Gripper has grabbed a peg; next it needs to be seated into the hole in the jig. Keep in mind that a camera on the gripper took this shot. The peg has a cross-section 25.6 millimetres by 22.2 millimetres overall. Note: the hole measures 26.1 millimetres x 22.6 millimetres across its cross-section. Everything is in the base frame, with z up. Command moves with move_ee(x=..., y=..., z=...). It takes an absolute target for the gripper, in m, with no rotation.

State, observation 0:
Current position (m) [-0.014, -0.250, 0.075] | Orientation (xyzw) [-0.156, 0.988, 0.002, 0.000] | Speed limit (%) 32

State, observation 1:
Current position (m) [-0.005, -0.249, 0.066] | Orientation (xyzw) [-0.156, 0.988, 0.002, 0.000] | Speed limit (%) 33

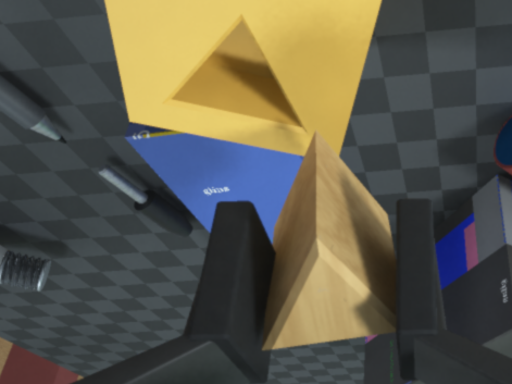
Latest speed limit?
33%
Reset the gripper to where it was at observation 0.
move_ee(x=-0.014, y=-0.250, z=0.075)
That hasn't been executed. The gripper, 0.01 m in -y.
move_ee(x=-0.005, y=-0.259, z=0.066)
